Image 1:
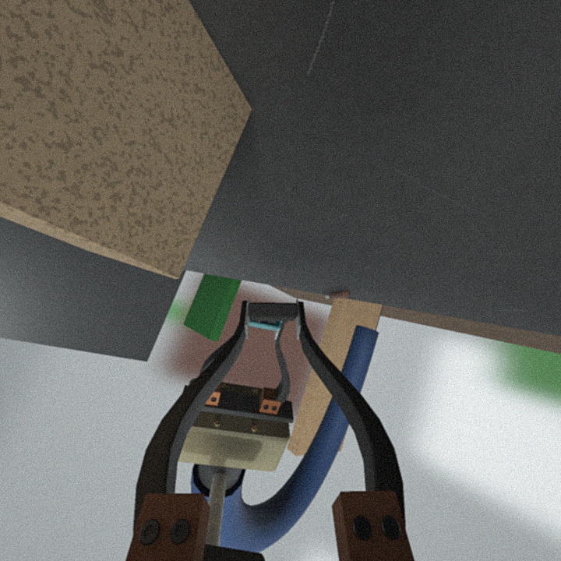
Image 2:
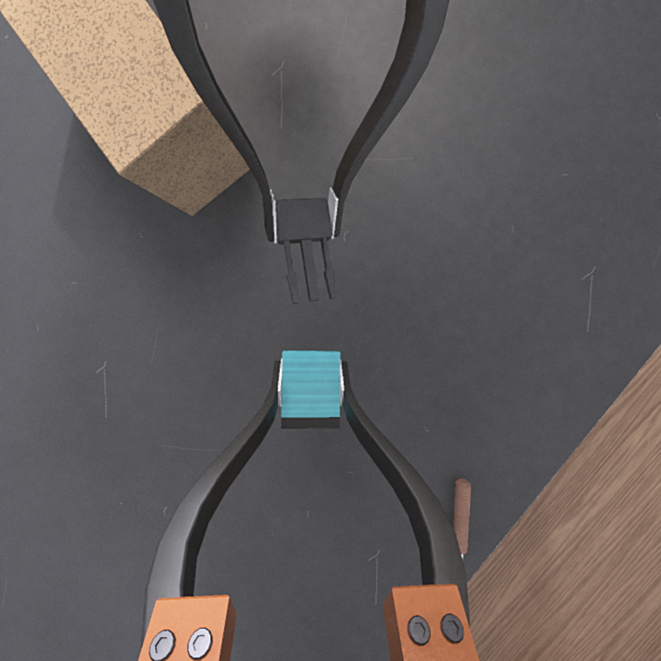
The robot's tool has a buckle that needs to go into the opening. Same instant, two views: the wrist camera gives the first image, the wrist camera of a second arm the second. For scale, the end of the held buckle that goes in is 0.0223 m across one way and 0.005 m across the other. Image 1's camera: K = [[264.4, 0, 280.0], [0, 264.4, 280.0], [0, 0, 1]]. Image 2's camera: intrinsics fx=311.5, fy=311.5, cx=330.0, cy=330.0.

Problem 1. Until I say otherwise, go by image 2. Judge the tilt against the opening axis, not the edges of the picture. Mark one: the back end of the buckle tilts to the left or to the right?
left

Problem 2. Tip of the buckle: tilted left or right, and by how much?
Right by 9.5°

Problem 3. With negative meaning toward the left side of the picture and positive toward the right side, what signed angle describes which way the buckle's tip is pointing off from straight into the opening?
+9.5°

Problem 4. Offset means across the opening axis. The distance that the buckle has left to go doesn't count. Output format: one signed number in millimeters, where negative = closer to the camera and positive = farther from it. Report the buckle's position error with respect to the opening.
-1.4

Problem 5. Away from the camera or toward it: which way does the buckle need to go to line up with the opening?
away

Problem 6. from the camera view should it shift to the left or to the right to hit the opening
to the left

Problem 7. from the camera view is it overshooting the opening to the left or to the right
to the right
